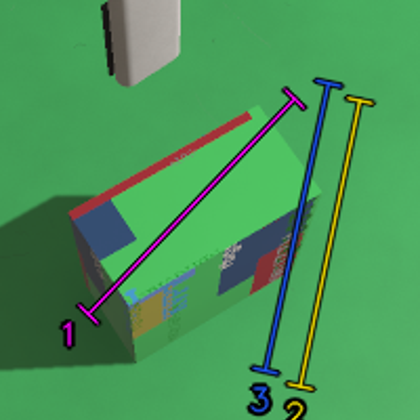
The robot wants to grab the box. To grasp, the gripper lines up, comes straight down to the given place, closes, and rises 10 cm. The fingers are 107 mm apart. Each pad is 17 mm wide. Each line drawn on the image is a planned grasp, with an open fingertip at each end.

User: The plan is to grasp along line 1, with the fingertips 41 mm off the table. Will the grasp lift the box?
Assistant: Yes.
